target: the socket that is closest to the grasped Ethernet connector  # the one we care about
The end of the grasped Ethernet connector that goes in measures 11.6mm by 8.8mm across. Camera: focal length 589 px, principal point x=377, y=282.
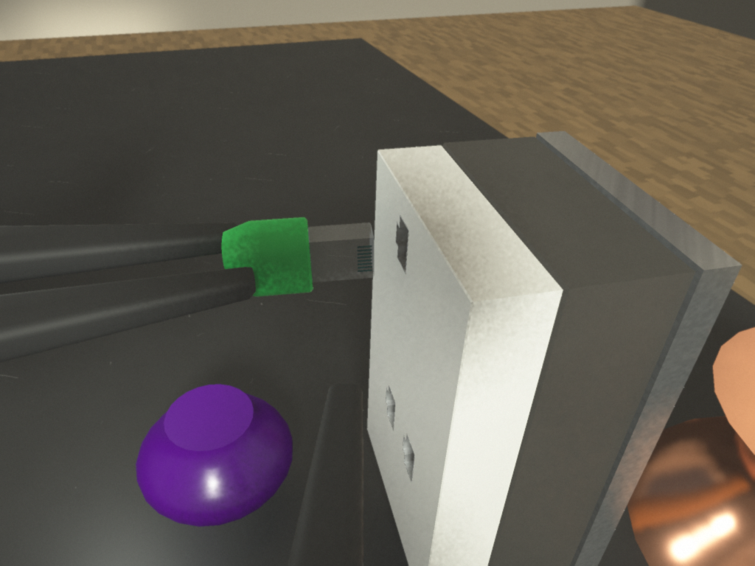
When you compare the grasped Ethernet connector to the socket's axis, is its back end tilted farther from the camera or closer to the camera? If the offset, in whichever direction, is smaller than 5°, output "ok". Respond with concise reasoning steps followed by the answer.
If it were straight, the grasped Ethernet connector would be seen about 77° from end-on
It's seen about 84° from end-on
Its back end leans 84 - 77 = 7° farther from the camera, so its leading end points closer to the camera
Answer: Farther
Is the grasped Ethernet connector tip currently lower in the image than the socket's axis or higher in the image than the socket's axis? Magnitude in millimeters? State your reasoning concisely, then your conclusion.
Leading end at x=372, y=250, socket at x=402, y=244
Gap along the axis ≈ 7.9 mm
Pushed straight in, it lands at x=403, y=246
Its miss has a component of 2.4 px down in the image
Scale that way ≈ 4.09 px/mm
Offset = 2.4 / 4.09 = 0.6 mm
Answer: 0.6 mm lower
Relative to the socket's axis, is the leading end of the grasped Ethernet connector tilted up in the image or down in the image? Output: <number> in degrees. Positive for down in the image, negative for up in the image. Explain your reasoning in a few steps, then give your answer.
Leading end at x=372, y=250
30 mm back along its center line: x=246, y=259
If it were straight, that would be at x=245, y=263
The difference has a component of 4.2 px up in the image
At about 4.3 px/mm, that's 4.2 / 4.3 = 1.0 mm
Its back end leans asin(1.0 / 30) = 2° that way, so its leading end points down in the image
Answer: 2
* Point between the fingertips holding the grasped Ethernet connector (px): x=248, y=257
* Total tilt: 7°
